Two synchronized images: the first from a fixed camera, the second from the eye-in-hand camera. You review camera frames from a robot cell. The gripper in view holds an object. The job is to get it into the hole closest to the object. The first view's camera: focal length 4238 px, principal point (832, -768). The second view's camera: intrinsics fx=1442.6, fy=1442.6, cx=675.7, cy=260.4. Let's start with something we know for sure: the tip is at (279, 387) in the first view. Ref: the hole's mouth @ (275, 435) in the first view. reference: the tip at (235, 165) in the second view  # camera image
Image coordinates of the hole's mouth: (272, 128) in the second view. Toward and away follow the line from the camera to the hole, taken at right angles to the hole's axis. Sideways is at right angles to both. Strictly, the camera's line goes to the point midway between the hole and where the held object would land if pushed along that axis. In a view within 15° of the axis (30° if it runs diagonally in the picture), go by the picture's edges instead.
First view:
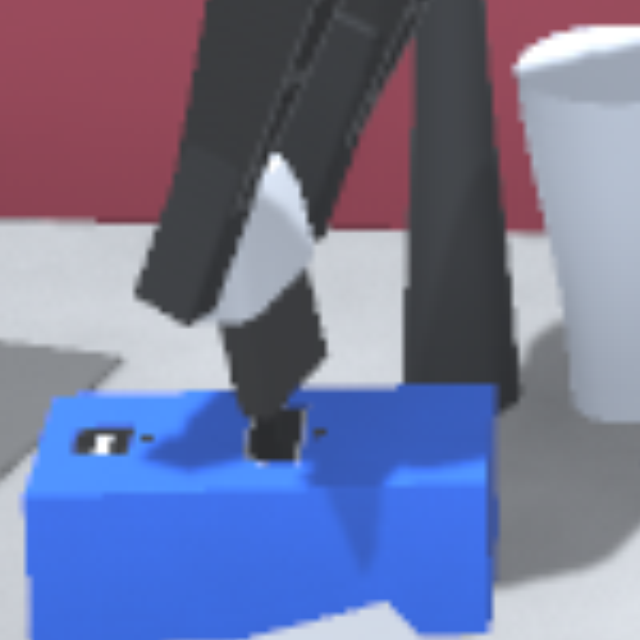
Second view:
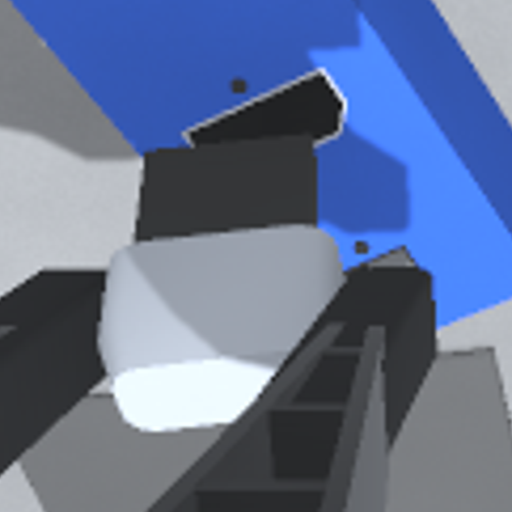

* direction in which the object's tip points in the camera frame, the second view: [-0.17, -0.70, 0.69]
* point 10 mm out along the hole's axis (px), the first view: (273, 375)
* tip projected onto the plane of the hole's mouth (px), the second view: (245, 135)
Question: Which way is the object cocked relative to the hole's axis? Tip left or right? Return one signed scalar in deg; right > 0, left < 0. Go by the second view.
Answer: -9
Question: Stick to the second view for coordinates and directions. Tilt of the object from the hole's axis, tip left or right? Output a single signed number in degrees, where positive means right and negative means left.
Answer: -9
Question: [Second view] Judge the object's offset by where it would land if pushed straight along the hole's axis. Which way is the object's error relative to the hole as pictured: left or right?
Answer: Left
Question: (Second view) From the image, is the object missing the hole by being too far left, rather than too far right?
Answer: Yes
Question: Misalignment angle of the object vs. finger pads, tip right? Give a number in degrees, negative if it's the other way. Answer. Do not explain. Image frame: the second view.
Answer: -10
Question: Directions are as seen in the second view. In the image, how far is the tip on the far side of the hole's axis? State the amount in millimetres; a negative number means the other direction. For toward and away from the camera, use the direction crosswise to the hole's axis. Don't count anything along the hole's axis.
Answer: 2.2
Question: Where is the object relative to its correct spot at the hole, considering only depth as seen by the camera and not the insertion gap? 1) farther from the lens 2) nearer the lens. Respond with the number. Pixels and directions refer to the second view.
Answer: 1
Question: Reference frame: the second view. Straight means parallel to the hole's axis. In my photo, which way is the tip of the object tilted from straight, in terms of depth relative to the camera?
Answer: Toward the camera
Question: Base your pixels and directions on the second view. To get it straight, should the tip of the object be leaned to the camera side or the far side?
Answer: Lean it 5° to the far side.
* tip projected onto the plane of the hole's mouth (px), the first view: (281, 425)
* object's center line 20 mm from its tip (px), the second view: (228, 286)
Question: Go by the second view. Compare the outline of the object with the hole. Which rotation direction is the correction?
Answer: Counterclockwise
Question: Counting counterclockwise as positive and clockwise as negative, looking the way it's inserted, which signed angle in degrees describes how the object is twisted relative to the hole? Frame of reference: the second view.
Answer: -24°
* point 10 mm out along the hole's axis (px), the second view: (258, 174)
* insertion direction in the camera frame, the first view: [0.01, 0.98, 0.18]
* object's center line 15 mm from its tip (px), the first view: (258, 300)
